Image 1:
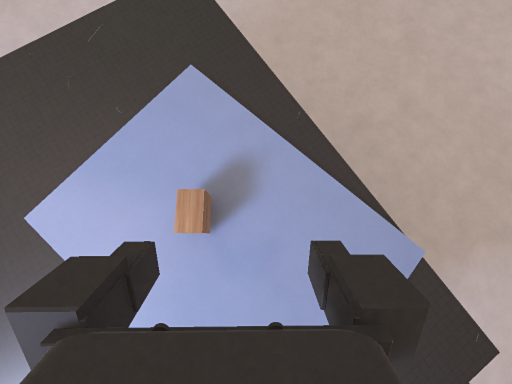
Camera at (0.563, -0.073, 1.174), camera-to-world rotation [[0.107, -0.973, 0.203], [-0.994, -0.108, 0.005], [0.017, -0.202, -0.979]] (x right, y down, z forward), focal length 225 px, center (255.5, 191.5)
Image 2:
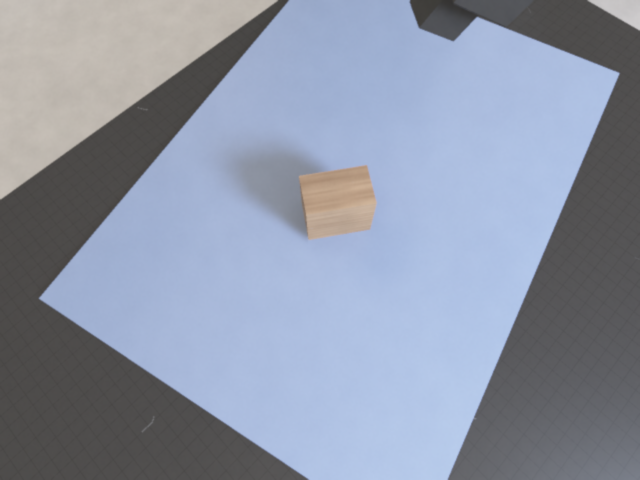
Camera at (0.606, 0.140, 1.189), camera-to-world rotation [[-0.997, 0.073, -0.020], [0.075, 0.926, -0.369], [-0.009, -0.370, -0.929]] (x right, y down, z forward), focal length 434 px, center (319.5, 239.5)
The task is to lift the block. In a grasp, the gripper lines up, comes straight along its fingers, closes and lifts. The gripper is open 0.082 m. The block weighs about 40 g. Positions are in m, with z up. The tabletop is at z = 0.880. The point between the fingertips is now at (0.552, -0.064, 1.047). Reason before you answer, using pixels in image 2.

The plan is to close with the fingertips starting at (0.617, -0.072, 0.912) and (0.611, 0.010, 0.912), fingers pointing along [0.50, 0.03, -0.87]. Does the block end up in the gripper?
Open fingertips: (288, 119) and (302, 214)
Their height above the table: 0.032 m
Way in: a finger hits the block at (331, 210).
Answer: No.
